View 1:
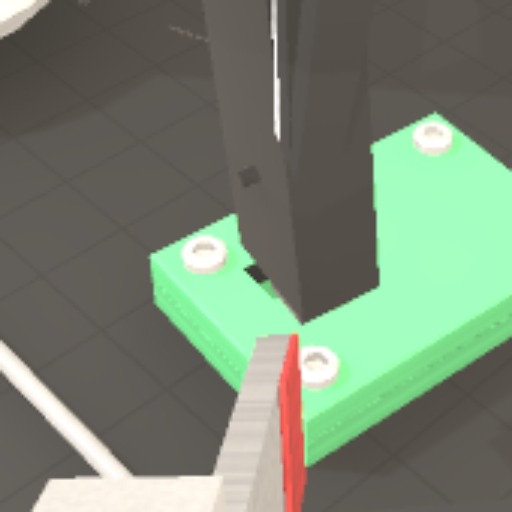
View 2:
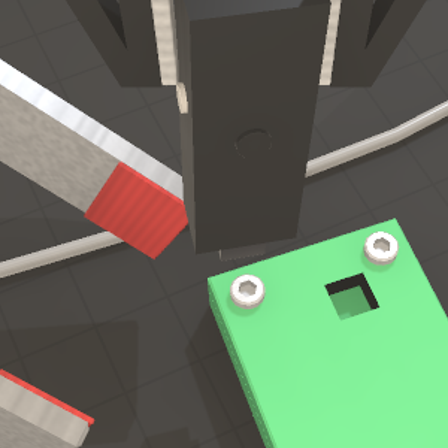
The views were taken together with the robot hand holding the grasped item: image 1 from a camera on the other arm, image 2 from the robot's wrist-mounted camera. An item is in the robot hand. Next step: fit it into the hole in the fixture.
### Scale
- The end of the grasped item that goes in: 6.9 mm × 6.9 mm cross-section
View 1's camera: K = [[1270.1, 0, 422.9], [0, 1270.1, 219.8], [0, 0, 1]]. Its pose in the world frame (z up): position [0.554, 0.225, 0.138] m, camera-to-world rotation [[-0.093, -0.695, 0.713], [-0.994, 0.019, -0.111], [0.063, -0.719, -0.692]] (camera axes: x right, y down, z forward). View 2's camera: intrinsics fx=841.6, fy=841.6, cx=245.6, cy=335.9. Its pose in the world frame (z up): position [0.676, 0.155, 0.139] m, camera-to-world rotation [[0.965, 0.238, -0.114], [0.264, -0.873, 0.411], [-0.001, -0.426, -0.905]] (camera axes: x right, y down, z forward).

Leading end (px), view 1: (312, 296)
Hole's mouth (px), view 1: (280, 272)
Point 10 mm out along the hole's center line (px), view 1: (278, 220)
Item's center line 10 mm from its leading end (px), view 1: (305, 236)
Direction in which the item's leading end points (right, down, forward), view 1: [0.01, 0.73, 0.69]
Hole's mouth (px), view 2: (351, 296)
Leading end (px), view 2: (238, 240)
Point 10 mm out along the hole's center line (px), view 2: (358, 267)
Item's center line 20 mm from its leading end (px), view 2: (242, 154)
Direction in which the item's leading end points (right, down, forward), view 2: [-0.04, 0.49, 0.87]
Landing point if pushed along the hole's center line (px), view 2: (239, 288)
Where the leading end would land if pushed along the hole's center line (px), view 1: (311, 381)
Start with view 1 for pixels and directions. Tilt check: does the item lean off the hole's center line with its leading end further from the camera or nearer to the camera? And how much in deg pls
1° nearer
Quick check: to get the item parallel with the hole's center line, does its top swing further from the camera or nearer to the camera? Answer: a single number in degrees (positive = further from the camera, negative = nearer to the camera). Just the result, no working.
-1
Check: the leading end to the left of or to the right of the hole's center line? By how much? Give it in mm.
4.0 mm right
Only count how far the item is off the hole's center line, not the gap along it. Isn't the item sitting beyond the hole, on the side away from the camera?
No
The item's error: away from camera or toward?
Toward the camera.
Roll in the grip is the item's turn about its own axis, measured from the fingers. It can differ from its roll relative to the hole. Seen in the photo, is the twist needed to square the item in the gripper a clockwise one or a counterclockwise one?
It's a clockwise twist.
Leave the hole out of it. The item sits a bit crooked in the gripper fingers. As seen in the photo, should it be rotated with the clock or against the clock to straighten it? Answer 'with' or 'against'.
with
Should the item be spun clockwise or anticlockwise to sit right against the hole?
anticlockwise
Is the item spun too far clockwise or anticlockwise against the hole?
clockwise
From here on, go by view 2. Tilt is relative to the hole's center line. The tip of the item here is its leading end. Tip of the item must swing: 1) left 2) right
2
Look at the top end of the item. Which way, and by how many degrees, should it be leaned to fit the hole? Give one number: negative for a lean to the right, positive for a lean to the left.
+2°
